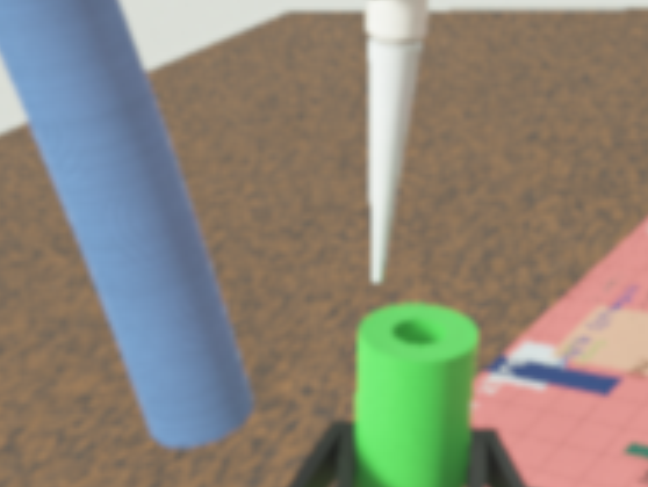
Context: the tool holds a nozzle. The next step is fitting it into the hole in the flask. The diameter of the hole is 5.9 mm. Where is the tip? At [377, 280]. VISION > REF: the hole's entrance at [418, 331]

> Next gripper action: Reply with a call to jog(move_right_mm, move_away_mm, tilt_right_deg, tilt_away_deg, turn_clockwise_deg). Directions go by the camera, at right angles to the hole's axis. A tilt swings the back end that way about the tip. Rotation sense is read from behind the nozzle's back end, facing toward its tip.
jog(4.7, -8.4, -2, -2, 0)
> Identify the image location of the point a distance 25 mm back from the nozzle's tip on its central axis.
[394, 59]
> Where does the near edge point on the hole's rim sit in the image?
[418, 345]
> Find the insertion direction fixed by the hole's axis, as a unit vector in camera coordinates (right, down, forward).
[-0.07, 0.89, 0.46]
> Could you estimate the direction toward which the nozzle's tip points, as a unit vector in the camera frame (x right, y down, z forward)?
[-0.11, 0.90, 0.42]
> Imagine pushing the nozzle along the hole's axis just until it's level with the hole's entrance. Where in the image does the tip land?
[377, 294]
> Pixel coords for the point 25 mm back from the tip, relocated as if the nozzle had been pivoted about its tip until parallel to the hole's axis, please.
[384, 60]
